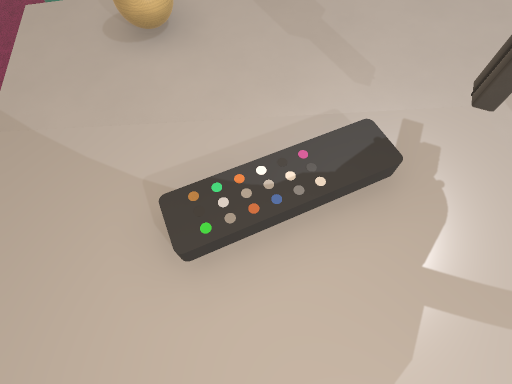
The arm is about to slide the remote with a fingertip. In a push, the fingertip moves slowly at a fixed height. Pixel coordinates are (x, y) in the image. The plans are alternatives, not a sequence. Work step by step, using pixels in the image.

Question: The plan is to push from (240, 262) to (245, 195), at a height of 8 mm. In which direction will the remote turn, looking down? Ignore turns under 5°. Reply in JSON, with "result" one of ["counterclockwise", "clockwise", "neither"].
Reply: Center of mass: (284, 184)
Looking along the push, its line passes 26 mm left of the center of mass.
Pushing on the left turns it clockwise.
Answer: {"result": "clockwise"}

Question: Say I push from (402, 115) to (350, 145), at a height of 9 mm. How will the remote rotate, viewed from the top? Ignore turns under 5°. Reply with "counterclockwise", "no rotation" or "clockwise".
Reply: Center of mass: (284, 184)
The line of the push goes through the center of mass.
That leaves almost no lever to turn it.
Answer: no rotation

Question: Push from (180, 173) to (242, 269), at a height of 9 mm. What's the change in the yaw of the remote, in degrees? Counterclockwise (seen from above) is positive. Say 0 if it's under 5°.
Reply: Center of mass: (284, 184)
Looking along the push, its line passes 55 mm right of the center of mass.
Pushing on the right turns it counterclockwise.
Answer: 40

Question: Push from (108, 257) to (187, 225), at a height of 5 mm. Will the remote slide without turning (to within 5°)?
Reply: Center of mass: (284, 184)
The line of the push goes through the center of mass.
That leaves almost no lever to turn it.
Answer: Yes.

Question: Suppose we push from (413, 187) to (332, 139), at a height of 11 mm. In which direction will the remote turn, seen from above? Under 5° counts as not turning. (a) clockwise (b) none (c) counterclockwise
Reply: Center of mass: (284, 184)
Looking along the push, its line passes 52 mm right of the center of mass.
Pushing on the right turns it counterclockwise.
Answer: c

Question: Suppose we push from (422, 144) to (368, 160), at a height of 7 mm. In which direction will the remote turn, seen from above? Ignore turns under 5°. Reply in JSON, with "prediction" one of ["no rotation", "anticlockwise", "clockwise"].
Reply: Center of mass: (284, 184)
The line of the push goes through the center of mass.
That leaves almost no lever to turn it.
Answer: {"prediction": "no rotation"}
